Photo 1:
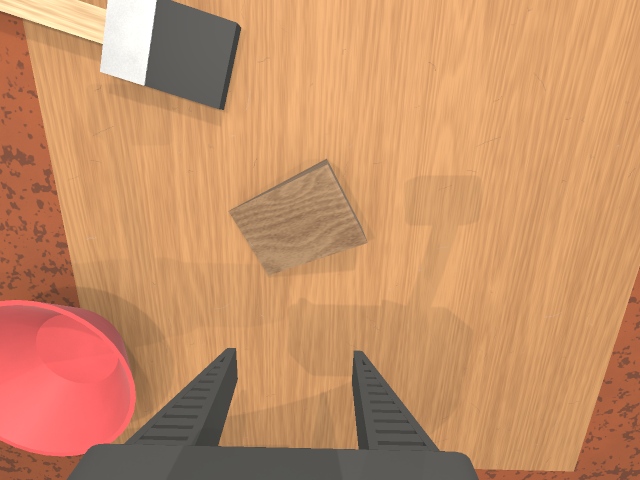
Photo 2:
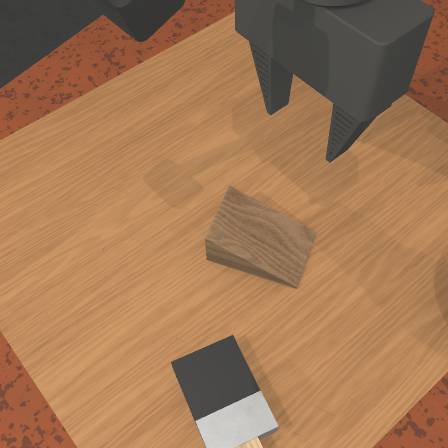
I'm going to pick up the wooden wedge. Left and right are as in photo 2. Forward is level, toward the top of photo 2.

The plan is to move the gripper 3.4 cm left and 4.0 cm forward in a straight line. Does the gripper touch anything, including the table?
No.
